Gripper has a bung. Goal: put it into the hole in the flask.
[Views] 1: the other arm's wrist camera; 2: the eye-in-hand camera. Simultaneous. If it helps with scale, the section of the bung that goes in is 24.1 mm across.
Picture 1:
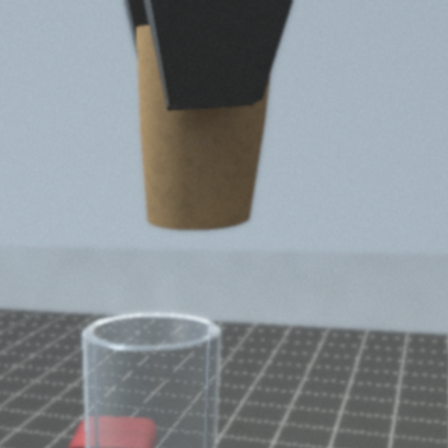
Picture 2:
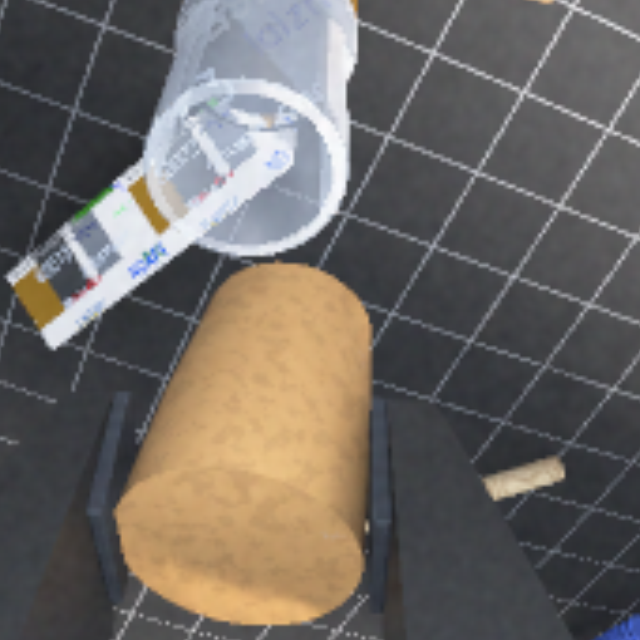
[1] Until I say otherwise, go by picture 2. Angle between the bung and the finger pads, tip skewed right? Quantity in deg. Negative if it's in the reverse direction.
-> +6

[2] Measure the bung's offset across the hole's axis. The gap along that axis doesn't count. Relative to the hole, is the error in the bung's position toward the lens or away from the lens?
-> Away from the lens

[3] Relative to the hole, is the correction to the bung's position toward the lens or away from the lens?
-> Toward the lens
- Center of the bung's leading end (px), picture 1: (198,218)
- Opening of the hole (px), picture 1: (150,329)
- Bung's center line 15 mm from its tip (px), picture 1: (200,142)
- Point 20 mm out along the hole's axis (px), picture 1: (151,233)
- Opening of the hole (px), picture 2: (244,173)
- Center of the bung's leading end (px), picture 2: (288,330)
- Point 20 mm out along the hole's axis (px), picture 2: (230,256)
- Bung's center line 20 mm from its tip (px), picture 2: (262,441)
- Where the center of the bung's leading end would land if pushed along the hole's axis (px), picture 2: (295,234)
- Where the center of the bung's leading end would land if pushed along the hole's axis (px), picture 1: (195,319)
